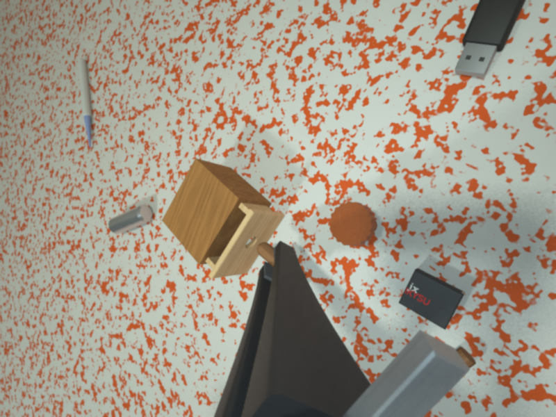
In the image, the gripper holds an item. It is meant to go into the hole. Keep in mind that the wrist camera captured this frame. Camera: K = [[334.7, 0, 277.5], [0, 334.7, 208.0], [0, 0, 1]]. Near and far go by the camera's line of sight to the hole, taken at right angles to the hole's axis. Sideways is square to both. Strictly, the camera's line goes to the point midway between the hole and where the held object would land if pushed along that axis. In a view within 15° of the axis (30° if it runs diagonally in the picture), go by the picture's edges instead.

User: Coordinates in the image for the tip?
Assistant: (259, 245)
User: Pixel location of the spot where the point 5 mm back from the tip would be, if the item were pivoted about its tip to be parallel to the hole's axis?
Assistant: (265, 251)
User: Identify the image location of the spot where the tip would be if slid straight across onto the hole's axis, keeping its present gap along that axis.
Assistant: (258, 249)
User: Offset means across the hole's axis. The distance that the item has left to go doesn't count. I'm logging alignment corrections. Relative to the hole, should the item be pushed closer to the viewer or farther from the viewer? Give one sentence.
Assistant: It should be pushed farther from the viewer.
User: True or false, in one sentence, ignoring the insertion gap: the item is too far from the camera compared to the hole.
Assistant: False, it is not too far from the camera.
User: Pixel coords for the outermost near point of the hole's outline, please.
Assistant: (248, 240)
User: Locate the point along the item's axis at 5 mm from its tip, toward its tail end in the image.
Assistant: (265, 250)
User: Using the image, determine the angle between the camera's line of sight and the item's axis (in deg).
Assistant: 63 degrees
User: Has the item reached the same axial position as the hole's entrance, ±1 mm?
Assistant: No
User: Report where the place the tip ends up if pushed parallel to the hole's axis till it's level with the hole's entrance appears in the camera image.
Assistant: (252, 238)
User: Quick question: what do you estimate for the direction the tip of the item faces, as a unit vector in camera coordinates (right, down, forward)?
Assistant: [-0.71, -0.52, 0.48]
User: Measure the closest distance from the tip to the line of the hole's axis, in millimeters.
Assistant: 3.4 mm
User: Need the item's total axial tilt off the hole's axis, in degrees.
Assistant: 4 degrees
